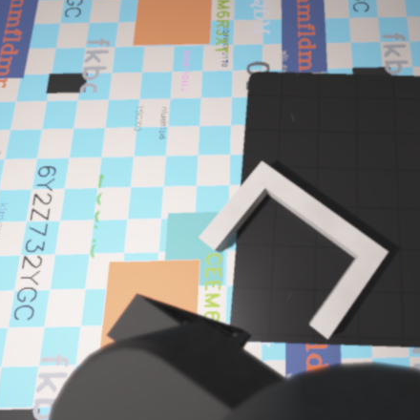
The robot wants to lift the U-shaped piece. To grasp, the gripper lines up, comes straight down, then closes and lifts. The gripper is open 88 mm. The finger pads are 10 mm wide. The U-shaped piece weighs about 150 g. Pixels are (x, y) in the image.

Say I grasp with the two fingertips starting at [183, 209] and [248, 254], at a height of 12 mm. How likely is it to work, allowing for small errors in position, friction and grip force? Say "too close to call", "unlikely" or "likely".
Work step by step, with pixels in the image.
Way in: clear.
The fingers overlap it by 10 mm from their tips.
Width at the pads: 22 mm
Once gripped, the pads press on it head-on.
Weight: about 150 g
Center of mass: [301, 234], 90 mm horizontally from the middle of where it's gripped
The pads can hold that.
Answer: likely
